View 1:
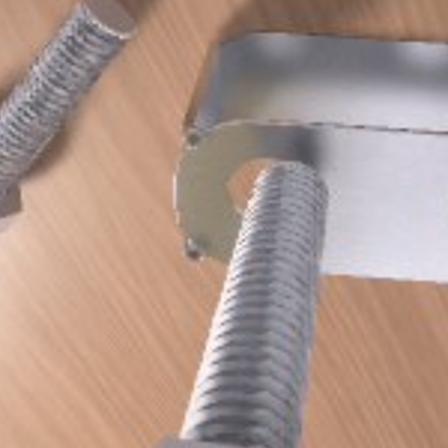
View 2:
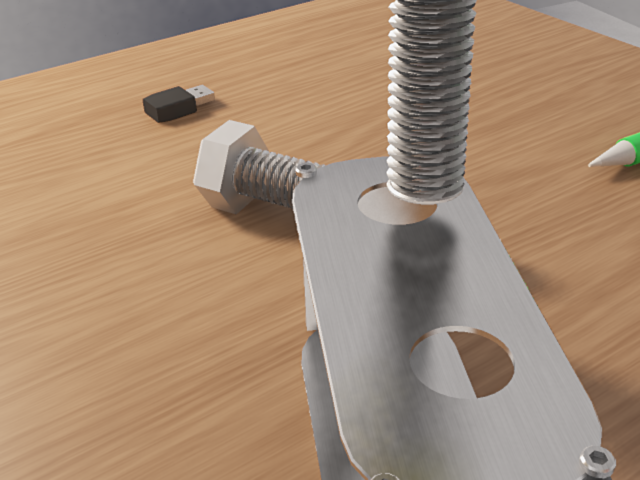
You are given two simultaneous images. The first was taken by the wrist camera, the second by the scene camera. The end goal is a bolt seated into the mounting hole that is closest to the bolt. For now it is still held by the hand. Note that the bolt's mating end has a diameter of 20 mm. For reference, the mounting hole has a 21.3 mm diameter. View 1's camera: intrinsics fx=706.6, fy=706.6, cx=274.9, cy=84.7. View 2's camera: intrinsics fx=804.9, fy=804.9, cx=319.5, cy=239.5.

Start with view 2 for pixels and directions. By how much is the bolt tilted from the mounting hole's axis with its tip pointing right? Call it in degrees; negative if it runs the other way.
0.6
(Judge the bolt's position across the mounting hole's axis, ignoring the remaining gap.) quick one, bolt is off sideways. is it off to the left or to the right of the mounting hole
to the right
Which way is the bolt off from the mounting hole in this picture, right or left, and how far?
Right, 7.0 mm
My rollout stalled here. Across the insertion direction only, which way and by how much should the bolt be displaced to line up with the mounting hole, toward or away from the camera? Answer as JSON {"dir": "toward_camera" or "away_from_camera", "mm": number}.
{"dir": "away_from_camera", "mm": 4.7}
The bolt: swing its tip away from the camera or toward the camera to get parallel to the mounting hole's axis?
away
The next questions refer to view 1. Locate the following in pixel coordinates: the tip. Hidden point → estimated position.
(291, 192)
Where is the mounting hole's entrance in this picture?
(267, 191)
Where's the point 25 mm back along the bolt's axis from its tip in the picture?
(278, 255)
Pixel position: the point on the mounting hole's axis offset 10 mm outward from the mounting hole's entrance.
(265, 214)
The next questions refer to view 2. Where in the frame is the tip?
(425, 188)
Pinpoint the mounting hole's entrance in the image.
(397, 202)
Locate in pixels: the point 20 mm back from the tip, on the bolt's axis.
(428, 113)
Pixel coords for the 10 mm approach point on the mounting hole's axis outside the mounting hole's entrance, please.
(398, 169)
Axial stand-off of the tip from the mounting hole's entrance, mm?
7.6 mm
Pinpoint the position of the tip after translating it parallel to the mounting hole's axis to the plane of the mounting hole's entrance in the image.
(423, 212)
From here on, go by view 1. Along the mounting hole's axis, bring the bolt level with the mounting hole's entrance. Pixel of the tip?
(292, 175)
